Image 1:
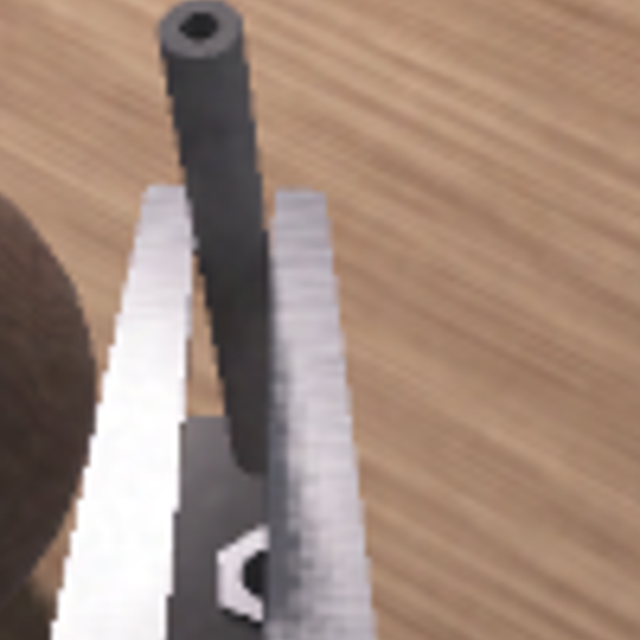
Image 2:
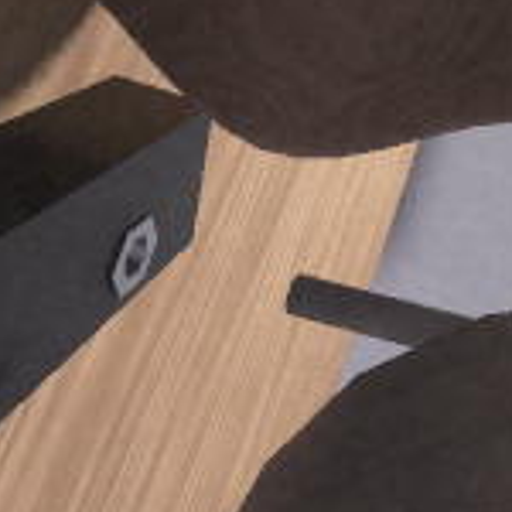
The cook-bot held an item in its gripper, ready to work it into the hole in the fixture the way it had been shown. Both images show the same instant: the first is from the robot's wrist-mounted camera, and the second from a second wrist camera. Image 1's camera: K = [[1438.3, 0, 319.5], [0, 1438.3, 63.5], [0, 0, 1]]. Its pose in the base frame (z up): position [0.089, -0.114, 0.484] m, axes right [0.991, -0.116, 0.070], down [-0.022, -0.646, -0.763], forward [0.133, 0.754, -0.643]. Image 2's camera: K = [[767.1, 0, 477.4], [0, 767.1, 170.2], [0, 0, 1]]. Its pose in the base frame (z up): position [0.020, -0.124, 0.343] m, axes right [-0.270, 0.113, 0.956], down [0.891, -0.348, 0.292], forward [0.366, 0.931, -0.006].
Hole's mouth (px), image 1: (268, 575)
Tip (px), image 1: (262, 449)
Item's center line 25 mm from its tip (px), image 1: (248, 354)
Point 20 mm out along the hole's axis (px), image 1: (274, 500)
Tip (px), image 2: (295, 293)
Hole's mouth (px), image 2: (136, 256)
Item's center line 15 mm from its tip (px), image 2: (367, 313)
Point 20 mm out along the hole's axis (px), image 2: (233, 286)
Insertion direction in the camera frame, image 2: [-0.96, -0.29, 0.01]
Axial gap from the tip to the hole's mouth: 3.2 cm
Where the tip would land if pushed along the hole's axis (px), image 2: (138, 245)
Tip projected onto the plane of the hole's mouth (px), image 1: (252, 573)
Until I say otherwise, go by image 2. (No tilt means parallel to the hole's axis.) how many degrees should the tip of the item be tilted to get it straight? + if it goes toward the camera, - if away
+10°
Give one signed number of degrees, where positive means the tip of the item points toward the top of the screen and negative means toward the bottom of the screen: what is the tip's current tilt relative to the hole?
-2
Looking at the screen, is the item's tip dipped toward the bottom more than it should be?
Yes
